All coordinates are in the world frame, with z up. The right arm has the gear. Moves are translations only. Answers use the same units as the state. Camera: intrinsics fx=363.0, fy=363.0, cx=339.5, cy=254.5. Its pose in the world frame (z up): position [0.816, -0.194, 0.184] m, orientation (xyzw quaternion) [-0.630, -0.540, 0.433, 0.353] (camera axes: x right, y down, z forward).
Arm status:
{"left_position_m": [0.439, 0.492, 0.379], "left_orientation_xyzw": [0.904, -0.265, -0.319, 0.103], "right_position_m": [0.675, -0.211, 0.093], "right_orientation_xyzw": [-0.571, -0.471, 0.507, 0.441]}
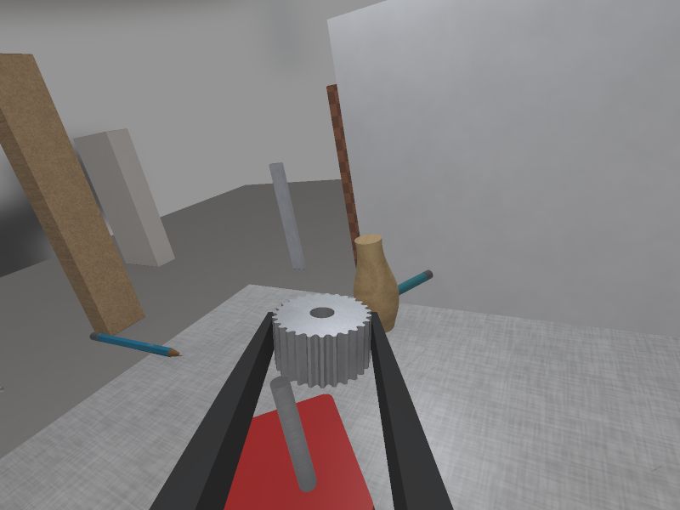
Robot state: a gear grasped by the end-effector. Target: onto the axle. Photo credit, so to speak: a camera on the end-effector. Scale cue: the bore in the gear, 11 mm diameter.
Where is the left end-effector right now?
[0.439, 0.492, 0.379]
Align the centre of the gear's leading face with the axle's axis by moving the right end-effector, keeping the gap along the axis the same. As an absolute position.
[0.678, -0.232, 0.093]
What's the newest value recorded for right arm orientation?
[-0.571, -0.471, 0.507, 0.441]
